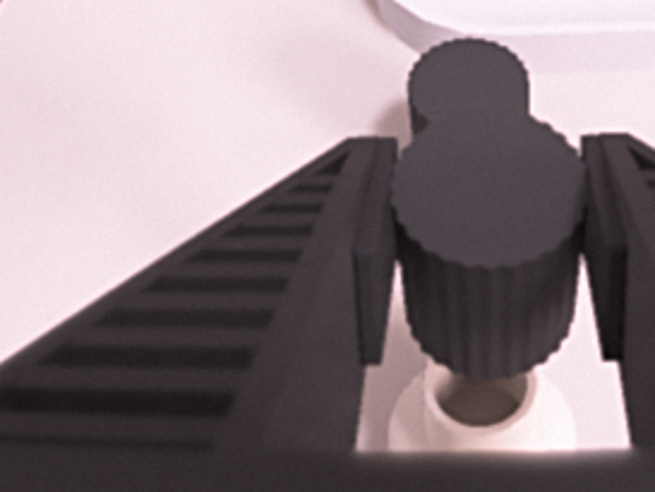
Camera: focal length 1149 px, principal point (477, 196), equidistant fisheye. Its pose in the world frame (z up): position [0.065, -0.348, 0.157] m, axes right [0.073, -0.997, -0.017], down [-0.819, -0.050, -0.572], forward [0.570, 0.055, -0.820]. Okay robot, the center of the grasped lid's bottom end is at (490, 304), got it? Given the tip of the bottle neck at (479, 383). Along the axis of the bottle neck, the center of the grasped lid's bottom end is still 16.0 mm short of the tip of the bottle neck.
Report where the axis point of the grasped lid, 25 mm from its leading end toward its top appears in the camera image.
(489, 190)

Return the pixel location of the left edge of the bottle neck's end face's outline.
(421, 384)

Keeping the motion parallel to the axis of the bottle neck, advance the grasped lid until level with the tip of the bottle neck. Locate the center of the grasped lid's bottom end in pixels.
(490, 359)

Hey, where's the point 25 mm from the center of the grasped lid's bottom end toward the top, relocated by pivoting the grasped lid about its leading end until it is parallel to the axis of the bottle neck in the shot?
(488, 193)

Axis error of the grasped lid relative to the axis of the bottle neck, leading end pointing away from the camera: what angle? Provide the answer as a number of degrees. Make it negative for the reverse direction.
-1

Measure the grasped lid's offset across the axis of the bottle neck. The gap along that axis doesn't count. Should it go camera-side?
Yes.

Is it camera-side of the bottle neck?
No.

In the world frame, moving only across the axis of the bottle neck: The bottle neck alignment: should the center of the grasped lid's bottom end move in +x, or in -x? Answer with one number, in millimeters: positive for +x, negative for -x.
-4

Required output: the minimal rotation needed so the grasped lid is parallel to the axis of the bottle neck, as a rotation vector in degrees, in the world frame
[0, -1, 0]

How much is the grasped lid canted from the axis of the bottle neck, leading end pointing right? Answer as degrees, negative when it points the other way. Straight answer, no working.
0

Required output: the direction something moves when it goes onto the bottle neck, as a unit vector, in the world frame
[0.00, 0.00, -1.00]
